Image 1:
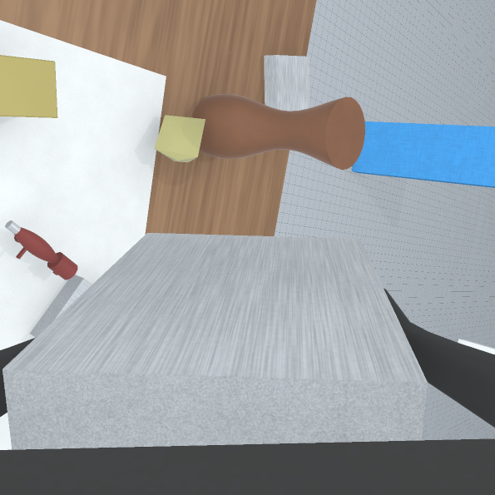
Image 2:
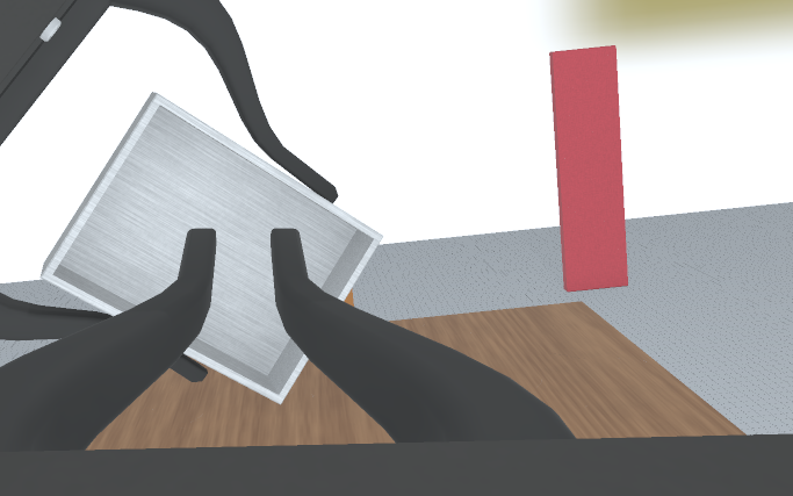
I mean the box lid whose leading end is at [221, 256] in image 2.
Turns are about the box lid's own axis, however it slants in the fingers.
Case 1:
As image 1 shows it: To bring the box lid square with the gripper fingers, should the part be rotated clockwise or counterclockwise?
counterclockwise

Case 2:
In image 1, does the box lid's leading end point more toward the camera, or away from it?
away

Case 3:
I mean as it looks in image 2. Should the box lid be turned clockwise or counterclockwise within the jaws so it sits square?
clockwise
